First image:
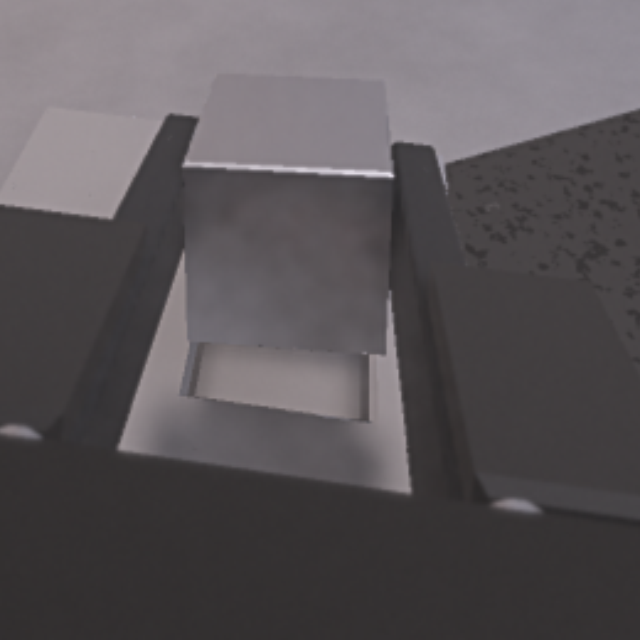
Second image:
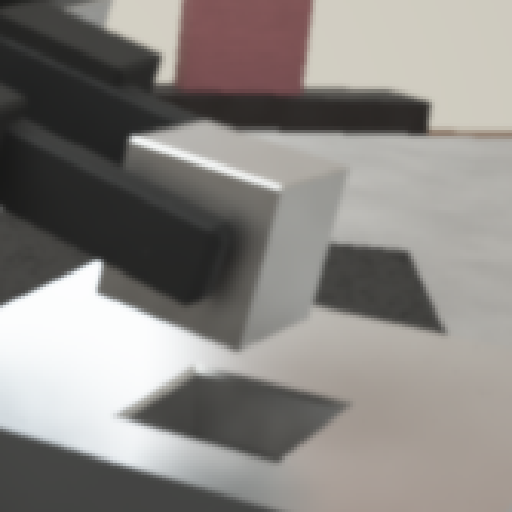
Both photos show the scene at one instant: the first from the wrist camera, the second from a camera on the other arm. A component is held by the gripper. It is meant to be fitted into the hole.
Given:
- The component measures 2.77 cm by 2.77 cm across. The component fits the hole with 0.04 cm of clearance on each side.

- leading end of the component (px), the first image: [292, 283]
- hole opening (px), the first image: [285, 325]
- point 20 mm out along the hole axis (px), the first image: [295, 235]
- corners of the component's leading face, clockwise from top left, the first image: [217, 223], [379, 233], [385, 357], [187, 343]
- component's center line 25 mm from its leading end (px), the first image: [293, 137]
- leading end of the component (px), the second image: [202, 307]
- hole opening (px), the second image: [233, 410]
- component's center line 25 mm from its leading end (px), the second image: [236, 170]
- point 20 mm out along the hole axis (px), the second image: [241, 301]
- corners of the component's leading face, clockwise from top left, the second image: [93, 295], [169, 267], [308, 320], [238, 353]
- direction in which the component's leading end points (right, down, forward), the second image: [-0.16, 0.93, 0.33]
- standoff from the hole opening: 17 mm
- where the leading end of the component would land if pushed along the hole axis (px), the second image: [196, 400]
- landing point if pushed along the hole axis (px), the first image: [283, 362]
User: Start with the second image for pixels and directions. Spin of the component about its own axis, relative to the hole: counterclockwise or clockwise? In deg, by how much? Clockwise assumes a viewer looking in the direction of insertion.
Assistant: 0 degrees
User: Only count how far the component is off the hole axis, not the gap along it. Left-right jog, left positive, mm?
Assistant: -6 mm
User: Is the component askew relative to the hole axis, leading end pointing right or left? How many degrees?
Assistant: left, 10 degrees
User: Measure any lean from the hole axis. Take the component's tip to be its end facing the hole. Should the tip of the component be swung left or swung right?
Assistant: It should be swung right.
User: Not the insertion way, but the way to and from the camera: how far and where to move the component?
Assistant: 3 mm closer to the camera
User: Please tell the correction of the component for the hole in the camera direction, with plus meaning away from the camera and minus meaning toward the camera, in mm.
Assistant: -3 mm
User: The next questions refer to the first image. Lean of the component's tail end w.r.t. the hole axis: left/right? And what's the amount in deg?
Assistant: left, 5 degrees
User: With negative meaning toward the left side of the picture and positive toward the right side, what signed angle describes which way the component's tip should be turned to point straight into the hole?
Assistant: -5°
